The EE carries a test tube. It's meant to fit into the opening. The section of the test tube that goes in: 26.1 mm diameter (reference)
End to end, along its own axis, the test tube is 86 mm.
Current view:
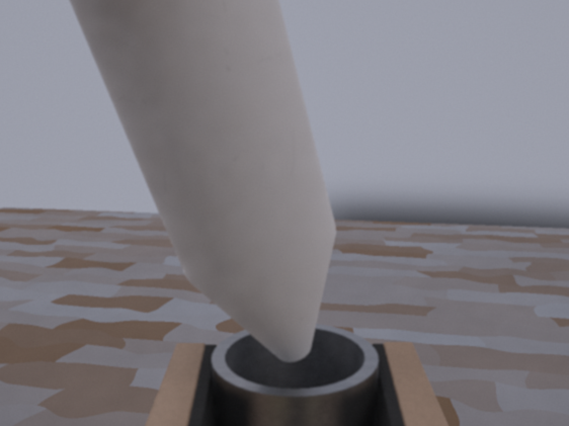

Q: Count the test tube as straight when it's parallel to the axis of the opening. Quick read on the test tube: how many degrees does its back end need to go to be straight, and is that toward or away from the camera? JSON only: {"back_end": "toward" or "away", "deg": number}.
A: {"back_end": "away", "deg": 16.4}

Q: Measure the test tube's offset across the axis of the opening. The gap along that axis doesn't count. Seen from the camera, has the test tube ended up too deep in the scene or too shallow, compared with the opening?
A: Too shallow

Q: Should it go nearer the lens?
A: No

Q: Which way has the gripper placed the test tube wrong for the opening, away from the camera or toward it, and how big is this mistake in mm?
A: Toward the camera, 3 mm.

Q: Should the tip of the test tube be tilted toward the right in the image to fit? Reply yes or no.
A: no
